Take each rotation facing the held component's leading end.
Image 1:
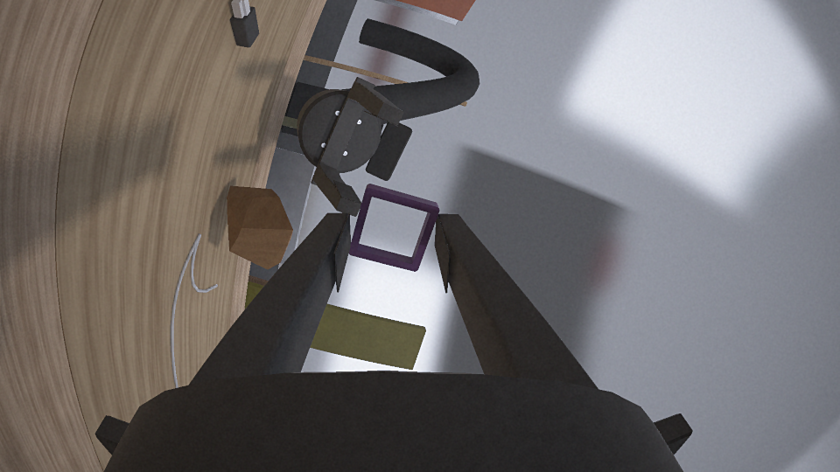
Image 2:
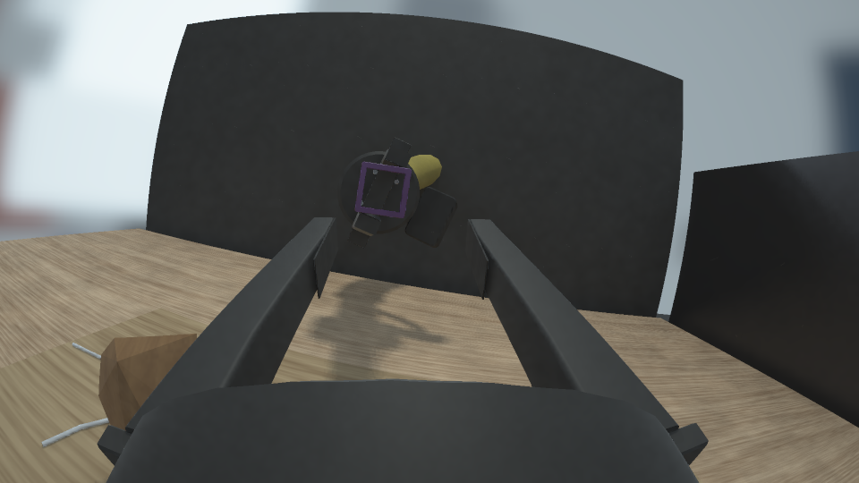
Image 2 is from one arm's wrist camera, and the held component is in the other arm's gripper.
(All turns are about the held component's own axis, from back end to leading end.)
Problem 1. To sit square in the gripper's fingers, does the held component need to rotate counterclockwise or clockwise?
clockwise
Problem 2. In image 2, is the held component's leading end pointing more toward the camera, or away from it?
toward
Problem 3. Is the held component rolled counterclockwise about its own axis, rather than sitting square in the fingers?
yes
